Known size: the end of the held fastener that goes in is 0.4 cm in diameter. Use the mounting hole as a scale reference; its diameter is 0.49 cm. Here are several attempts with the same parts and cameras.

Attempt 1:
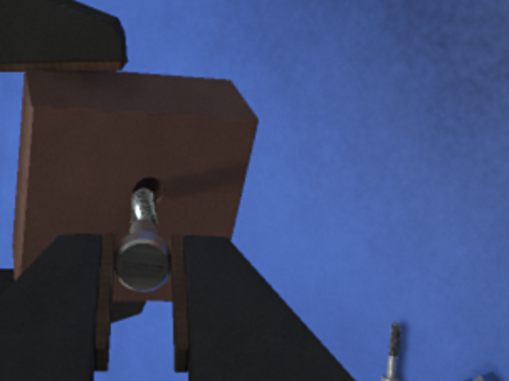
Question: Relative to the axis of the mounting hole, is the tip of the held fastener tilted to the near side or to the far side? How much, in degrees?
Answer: 13° to the far side
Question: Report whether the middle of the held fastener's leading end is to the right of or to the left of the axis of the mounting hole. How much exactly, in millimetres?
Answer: 1 mm left
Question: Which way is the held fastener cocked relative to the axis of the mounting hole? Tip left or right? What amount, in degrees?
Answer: 6° right
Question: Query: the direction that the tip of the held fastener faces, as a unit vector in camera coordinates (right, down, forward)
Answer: [-0.01, -0.38, 0.93]
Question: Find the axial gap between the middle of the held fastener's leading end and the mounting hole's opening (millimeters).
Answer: 2

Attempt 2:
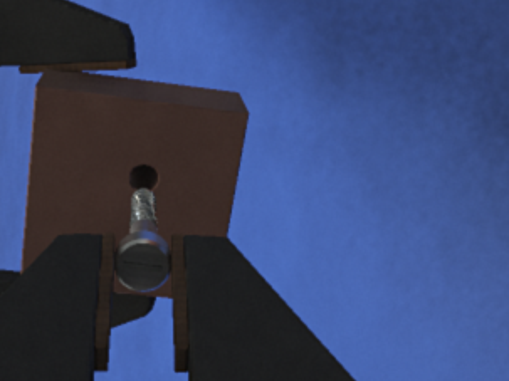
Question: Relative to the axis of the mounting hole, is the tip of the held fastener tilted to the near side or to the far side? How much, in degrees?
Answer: 0°
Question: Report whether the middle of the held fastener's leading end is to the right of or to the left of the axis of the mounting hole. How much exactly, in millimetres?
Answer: 0 mm
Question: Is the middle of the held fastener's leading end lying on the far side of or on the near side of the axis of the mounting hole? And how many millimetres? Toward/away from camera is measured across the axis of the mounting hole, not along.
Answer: 0 mm
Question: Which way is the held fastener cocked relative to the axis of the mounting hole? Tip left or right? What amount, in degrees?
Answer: 0°
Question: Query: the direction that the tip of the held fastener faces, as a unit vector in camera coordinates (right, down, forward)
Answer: [-0.01, -0.38, 0.93]
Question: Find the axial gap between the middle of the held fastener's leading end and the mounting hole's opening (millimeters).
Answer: 11

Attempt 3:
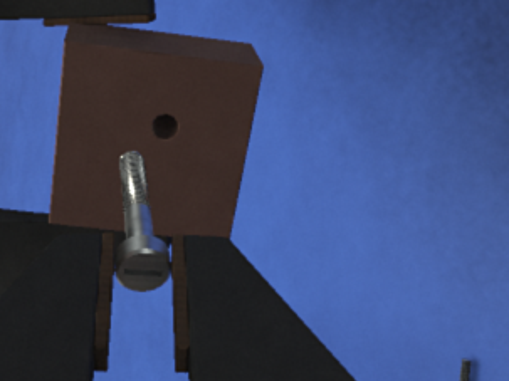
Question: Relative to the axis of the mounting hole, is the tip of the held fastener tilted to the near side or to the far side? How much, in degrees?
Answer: 12° to the near side
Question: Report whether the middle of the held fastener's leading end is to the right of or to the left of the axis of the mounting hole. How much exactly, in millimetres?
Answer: 6 mm left
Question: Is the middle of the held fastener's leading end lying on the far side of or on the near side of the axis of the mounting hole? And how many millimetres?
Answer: 3 mm to the near side
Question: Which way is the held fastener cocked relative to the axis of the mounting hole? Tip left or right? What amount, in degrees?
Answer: 2° left
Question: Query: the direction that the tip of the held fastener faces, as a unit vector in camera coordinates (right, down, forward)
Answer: [-0.08, -0.63, 0.77]
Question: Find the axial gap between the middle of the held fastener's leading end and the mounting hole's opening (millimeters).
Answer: 25

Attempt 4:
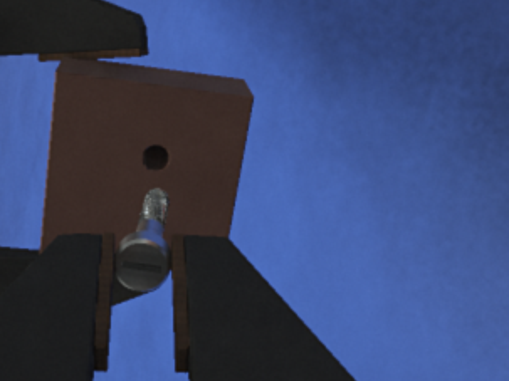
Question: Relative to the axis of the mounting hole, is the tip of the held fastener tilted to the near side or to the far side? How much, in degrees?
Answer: 0°
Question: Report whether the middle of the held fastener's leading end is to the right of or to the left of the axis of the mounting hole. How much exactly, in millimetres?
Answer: 0 mm
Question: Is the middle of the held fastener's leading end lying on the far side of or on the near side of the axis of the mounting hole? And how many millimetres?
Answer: 0 mm
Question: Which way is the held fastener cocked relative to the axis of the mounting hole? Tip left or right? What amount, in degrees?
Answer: 5° right
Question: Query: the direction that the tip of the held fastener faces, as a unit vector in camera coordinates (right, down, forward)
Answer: [0.08, -0.38, 0.92]
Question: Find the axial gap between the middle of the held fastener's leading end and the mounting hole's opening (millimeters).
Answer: 23

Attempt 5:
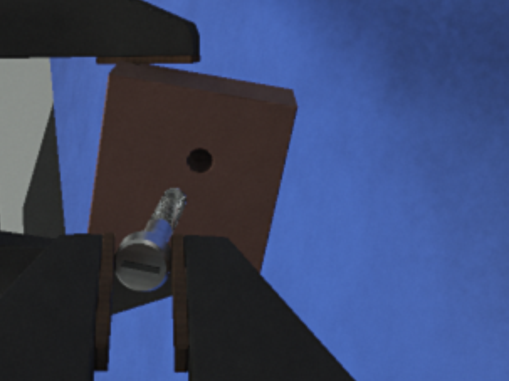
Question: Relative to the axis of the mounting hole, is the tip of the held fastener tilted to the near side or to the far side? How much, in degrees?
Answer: 2° to the near side
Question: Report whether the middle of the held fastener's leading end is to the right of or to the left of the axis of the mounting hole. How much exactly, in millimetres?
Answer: 3 mm left
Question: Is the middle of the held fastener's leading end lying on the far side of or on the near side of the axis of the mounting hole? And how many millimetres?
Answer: 1 mm to the near side
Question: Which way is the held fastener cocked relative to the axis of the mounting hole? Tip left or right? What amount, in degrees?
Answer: 5° right
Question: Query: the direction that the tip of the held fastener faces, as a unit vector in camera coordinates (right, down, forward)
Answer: [0.19, -0.38, 0.91]
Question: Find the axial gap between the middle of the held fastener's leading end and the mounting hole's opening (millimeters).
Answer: 29

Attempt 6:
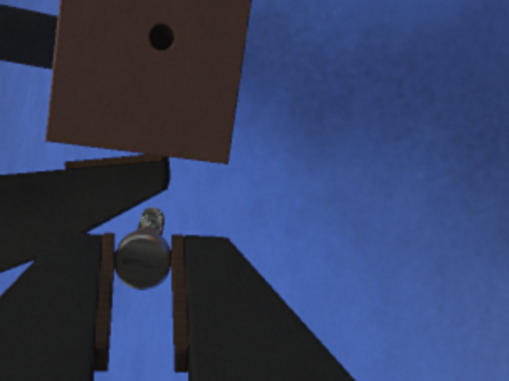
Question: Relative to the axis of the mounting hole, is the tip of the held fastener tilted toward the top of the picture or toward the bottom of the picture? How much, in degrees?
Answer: 4° up
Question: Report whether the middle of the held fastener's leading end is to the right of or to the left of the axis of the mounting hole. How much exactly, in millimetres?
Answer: 3 mm left
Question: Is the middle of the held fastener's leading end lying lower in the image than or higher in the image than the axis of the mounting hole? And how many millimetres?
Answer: 31 mm lower
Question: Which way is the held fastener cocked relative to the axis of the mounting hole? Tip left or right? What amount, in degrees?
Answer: 5° right
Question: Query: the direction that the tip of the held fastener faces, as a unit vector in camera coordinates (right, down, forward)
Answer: [0.05, -0.25, 0.97]
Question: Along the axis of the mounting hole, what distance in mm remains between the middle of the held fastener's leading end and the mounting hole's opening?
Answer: Hard to tell when looking along the axis: roughly 24 to 41 mm. A side view would settle it.

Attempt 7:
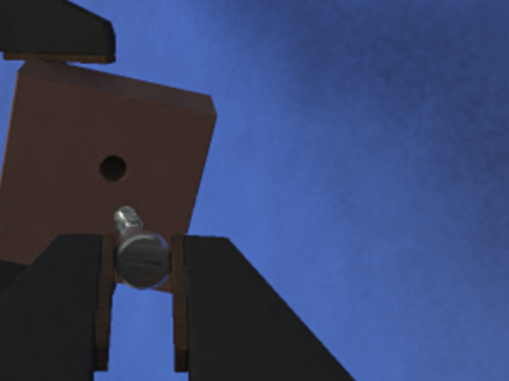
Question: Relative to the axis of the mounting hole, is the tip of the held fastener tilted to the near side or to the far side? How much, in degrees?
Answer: 8° to the far side
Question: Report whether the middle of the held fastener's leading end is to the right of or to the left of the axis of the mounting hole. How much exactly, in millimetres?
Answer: 3 mm right
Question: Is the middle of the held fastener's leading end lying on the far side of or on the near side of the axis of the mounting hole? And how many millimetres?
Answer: 2 mm to the far side
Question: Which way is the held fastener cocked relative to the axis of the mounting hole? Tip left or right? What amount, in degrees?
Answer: 6° left
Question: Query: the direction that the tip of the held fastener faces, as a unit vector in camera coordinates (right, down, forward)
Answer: [-0.12, -0.25, 0.96]
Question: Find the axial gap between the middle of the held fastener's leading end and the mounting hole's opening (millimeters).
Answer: 20

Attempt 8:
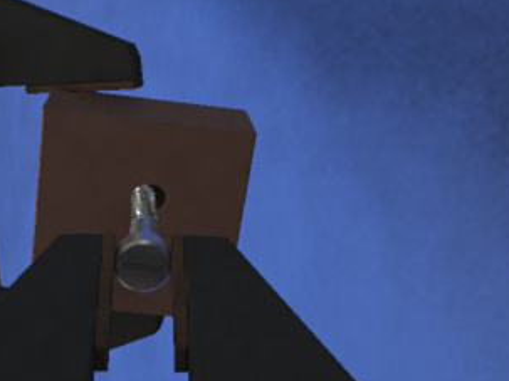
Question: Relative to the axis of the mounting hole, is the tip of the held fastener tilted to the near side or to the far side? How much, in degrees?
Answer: 2° to the near side
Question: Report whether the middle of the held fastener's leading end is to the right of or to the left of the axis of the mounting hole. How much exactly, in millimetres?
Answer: 1 mm left
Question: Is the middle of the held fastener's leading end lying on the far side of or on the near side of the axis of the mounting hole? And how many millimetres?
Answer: 4 mm to the near side
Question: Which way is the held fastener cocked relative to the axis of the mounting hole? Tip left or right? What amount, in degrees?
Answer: 0°
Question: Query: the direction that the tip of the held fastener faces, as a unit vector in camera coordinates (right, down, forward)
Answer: [-0.01, -0.40, 0.92]
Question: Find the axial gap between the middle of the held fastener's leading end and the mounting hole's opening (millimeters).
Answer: 10
